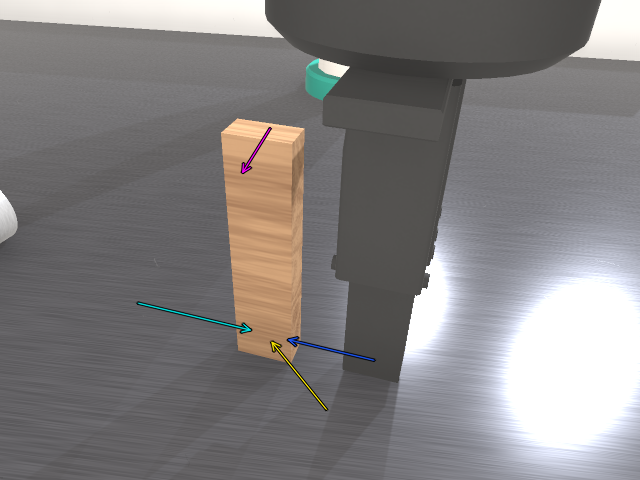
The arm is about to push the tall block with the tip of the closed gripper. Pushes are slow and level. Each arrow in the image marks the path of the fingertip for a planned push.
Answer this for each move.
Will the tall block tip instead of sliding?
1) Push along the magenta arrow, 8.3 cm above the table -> Yes.
